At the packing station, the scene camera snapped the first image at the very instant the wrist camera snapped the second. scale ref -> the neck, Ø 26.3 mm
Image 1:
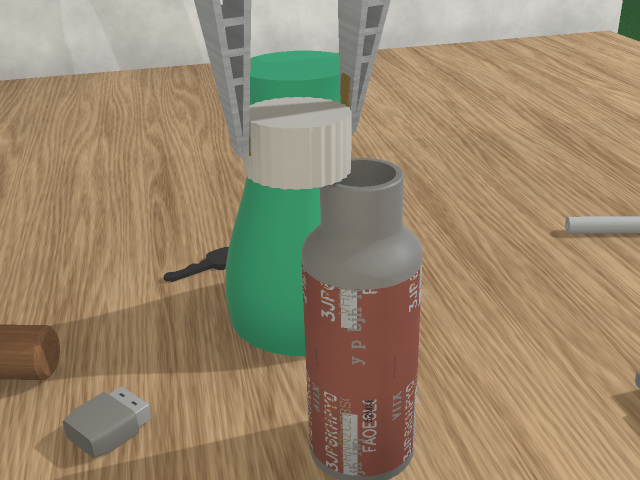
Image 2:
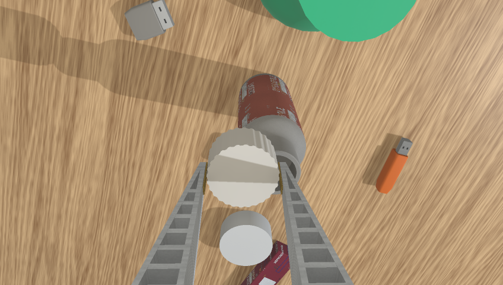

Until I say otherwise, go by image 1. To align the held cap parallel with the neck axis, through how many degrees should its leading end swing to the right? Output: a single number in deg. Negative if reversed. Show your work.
Leading end at (297, 169)
10 mm back along its center line: (297, 138)
If it were straight, that would be at (296, 138)
The difference has a component of 0.6 px to the right
At about 3.28 px/mm, that's 0.6 / 3.28 = 0.2 mm
Its back end leans asin(0.2 / 10) = 1° that way, so its leading end points to the left
Answer: 1
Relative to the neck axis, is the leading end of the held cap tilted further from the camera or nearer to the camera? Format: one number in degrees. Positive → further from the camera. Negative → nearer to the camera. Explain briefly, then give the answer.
Leading end at (297, 169)
10 mm back along its center line: (297, 138)
If it were straight, that would be at (296, 138)
The difference has a component of 0.3 px further from the camera
At about 1.13 px/mm, that's 0.3 / 1.13 = 0.3 mm
Its back end leans asin(0.3 / 10) = 2° that way, so its leading end points nearer to the camera
Answer: -2
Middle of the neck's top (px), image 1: (361, 172)
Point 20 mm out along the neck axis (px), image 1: (361, 110)
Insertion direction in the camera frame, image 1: [0.03, 0.88, 0.47]
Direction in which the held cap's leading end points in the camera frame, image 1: [0.01, 0.90, 0.44]
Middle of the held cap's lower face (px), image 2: (242, 157)
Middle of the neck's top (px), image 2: (275, 173)
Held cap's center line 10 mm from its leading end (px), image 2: (242, 168)
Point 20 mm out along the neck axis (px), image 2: (278, 196)
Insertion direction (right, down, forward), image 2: [-0.03, -0.45, 0.89]
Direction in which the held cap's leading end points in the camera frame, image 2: [-0.05, -0.44, 0.90]
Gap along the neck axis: 1.6 mm
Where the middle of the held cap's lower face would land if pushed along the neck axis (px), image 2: (242, 156)
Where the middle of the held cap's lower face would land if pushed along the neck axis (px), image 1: (298, 174)
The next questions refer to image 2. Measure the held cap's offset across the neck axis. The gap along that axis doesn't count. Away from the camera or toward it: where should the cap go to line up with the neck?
Away from it
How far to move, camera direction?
11.5 mm away from the camera.
